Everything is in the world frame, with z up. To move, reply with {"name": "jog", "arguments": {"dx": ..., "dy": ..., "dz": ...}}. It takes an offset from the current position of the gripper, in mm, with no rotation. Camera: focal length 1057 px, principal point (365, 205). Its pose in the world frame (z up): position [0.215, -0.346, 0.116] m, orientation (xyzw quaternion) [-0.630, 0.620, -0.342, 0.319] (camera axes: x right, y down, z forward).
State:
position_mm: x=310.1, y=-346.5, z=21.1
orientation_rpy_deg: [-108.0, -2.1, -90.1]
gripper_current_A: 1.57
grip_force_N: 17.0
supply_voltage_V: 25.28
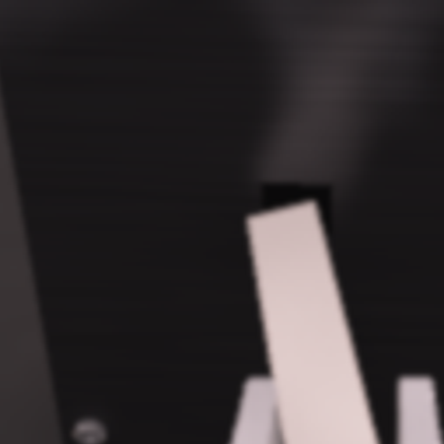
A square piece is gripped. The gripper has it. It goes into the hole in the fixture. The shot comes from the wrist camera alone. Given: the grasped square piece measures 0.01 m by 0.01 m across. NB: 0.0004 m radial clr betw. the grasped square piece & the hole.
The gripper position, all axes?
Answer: x=310.1, y=-346.5, z=21.1

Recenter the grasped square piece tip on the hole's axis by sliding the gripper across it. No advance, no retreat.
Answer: {"name": "jog", "arguments": {"dx": 0.0, "dy": -1.1, "dz": 1.6}}
